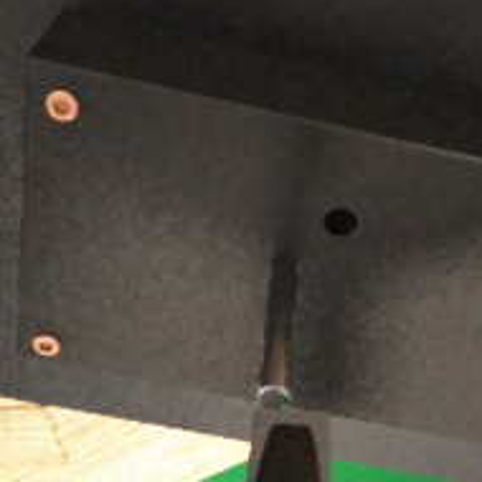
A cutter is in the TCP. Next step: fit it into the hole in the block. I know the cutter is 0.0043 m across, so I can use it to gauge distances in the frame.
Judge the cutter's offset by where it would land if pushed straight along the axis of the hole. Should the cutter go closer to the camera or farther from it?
Closer
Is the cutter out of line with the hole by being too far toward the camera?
No
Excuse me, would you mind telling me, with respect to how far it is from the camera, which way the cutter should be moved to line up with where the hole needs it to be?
Nearer the camera
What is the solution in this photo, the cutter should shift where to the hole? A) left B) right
B
